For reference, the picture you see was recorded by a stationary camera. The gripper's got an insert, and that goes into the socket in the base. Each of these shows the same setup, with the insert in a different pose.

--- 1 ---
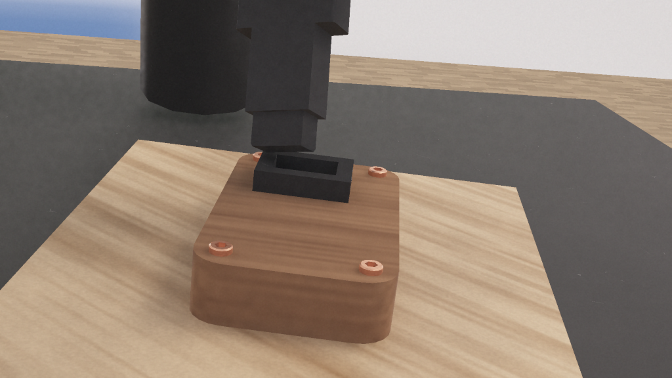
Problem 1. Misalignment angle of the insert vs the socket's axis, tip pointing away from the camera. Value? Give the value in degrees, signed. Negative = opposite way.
-29
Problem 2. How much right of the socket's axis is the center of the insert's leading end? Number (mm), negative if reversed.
-5.6
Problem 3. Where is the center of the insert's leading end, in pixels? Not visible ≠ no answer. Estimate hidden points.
(283, 149)

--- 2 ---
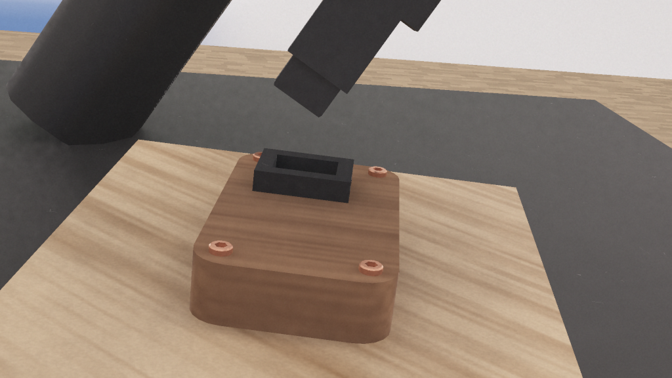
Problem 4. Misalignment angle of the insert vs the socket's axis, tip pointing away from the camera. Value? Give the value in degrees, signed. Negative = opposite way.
-9
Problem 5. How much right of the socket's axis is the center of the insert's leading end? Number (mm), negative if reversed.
-3.7
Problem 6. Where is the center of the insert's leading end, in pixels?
(296, 99)

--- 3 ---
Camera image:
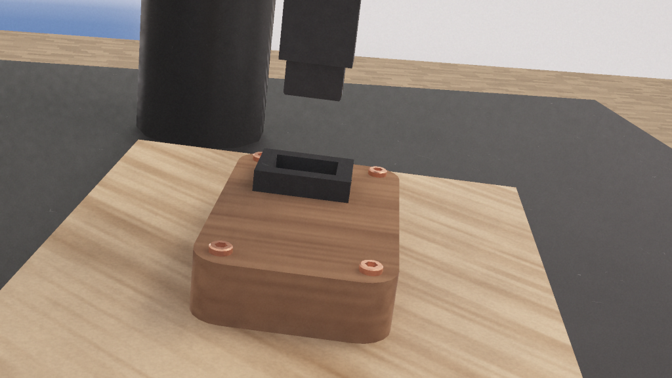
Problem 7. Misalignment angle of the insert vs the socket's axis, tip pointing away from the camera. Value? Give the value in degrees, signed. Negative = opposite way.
0
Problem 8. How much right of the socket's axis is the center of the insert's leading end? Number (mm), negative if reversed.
0.0
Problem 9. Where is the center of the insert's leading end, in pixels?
(313, 93)

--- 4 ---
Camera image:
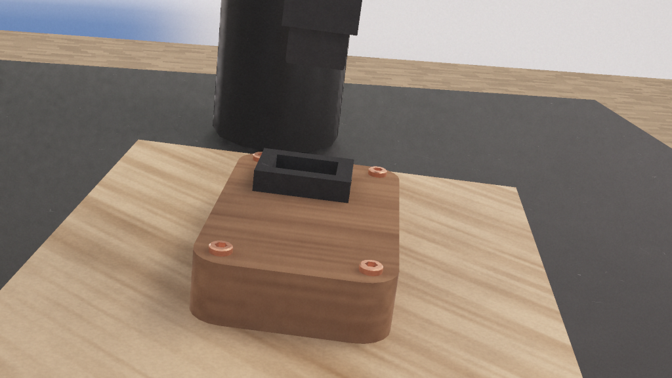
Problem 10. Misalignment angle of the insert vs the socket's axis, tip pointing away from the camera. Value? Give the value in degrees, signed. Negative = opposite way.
-2
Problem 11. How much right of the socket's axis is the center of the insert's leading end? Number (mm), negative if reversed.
-0.3
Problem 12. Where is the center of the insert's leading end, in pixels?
(315, 63)

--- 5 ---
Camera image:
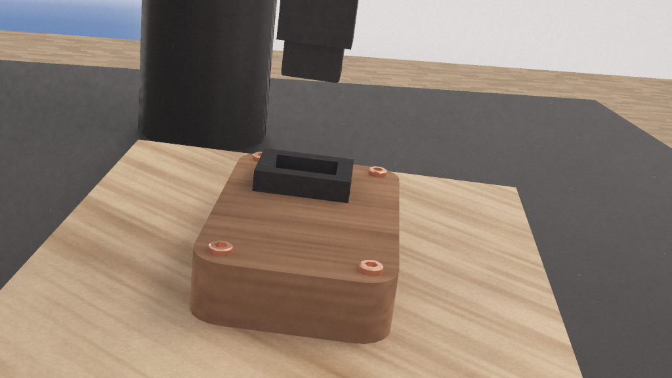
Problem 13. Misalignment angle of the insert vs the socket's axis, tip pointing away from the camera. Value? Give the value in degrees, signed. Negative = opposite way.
1
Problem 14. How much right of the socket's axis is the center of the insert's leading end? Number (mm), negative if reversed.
-0.9
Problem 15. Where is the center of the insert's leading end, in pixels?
(311, 75)
